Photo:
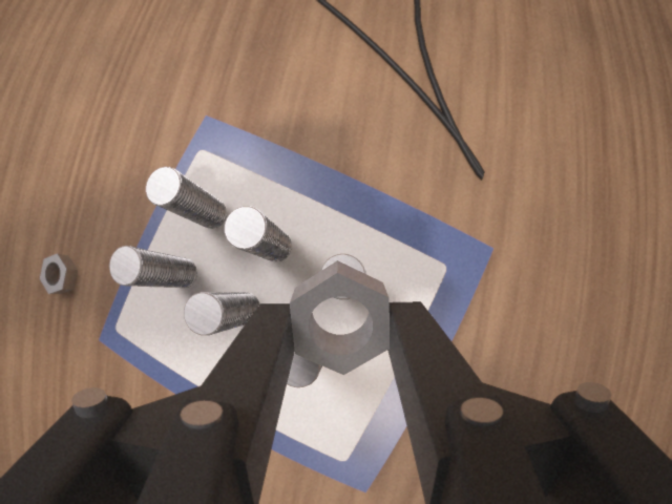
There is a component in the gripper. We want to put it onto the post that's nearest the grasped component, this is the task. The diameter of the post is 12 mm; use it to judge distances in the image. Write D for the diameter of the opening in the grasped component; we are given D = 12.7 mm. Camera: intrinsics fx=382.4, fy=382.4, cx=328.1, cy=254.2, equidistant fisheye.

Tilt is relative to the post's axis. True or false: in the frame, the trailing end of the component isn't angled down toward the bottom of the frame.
False
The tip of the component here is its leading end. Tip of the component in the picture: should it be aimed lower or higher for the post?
lower
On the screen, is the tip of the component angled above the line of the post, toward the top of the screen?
Yes
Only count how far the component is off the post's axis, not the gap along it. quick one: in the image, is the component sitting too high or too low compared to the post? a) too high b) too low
b
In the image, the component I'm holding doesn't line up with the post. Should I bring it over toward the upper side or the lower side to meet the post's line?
upper
